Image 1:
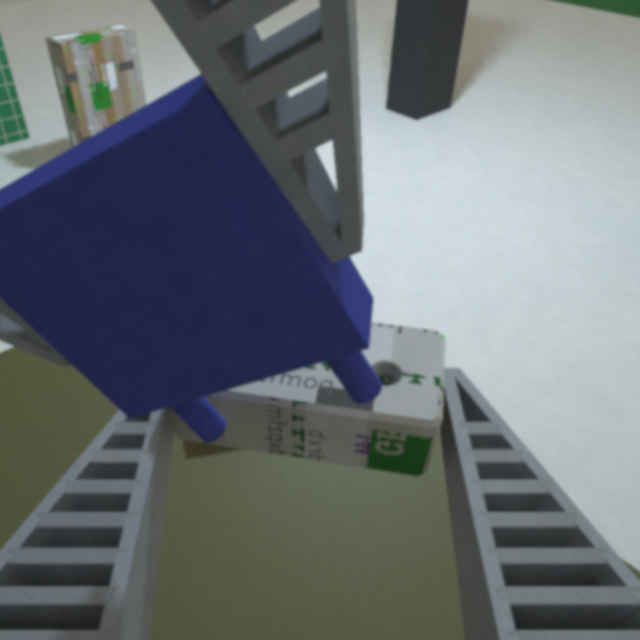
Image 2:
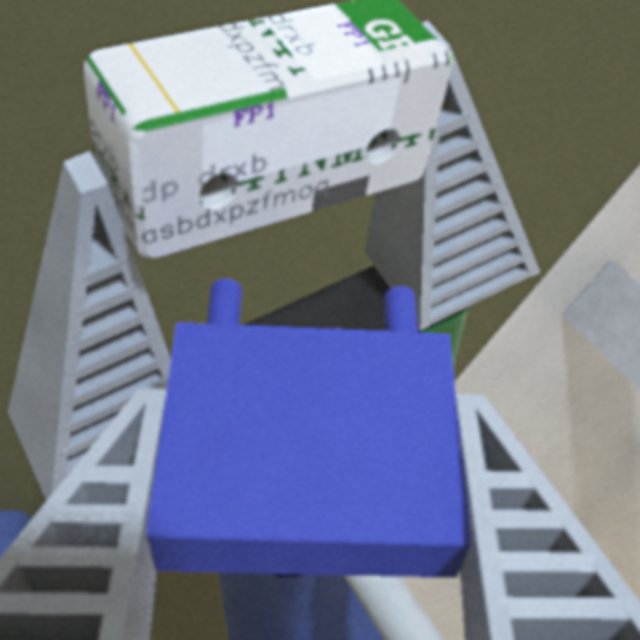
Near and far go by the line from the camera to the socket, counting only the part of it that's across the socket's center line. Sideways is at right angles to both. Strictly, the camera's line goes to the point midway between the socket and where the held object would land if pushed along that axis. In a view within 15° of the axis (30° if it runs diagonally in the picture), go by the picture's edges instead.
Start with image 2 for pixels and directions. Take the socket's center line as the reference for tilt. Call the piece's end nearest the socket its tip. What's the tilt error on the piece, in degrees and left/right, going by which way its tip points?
25° right

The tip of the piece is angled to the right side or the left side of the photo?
It is angled to the right side.

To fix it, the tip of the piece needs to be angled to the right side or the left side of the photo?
It needs to be angled to the left side.

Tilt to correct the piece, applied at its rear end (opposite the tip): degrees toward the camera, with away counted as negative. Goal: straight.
-18°

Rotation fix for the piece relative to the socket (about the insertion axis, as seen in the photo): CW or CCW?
CW

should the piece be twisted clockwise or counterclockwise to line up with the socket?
clockwise

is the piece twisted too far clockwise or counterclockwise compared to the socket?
counterclockwise

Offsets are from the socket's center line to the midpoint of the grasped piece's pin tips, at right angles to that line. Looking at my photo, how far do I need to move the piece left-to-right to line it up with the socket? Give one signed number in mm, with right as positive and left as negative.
+11.8 mm

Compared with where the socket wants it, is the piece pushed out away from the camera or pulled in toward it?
Pushed out

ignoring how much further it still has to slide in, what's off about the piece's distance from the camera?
it's too far

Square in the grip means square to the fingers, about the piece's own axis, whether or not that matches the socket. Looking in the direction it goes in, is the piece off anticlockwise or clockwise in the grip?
clockwise
